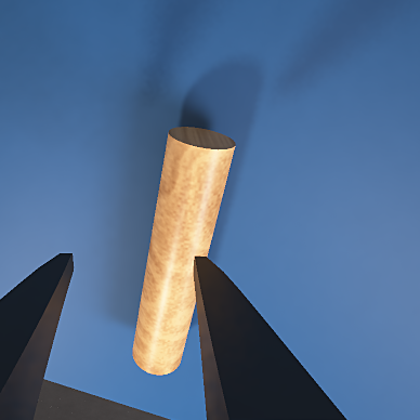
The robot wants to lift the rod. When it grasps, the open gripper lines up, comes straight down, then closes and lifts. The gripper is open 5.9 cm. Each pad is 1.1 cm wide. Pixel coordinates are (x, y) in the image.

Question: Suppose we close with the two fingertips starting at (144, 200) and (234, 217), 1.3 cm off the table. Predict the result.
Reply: It's held firmly, and lifts cleanly.
